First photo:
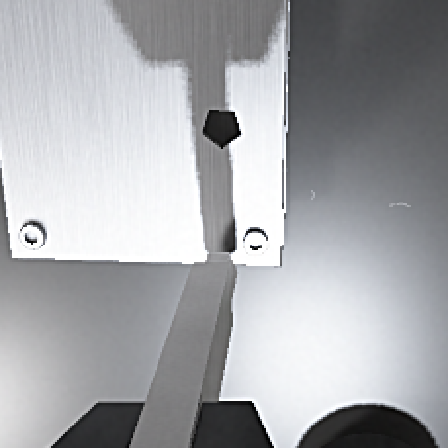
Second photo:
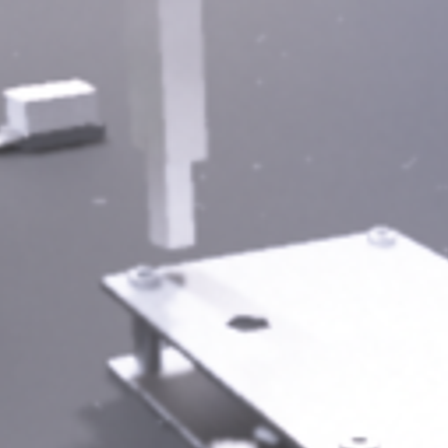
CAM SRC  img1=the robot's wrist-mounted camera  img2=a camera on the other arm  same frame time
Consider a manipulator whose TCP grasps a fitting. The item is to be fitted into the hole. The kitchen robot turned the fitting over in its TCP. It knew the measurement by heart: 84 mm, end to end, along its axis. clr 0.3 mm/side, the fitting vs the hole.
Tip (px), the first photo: (219, 266)
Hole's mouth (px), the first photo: (221, 127)
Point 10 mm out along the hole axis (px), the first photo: (217, 138)
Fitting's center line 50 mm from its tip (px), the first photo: (192, 373)
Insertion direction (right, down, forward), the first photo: [0.02, -0.44, 0.90]
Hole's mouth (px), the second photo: (248, 323)
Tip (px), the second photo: (173, 241)
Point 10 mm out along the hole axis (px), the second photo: (246, 264)
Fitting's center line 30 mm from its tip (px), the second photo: (164, 62)
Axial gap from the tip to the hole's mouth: 4.9 mm
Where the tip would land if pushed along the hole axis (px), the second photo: (175, 268)
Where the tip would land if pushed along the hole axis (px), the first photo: (222, 258)
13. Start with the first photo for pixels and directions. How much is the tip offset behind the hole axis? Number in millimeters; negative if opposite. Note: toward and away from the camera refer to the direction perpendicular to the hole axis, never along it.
25.9
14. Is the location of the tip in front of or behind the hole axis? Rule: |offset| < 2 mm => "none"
Behind
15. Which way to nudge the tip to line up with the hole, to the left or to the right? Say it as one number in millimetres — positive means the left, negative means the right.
8.3
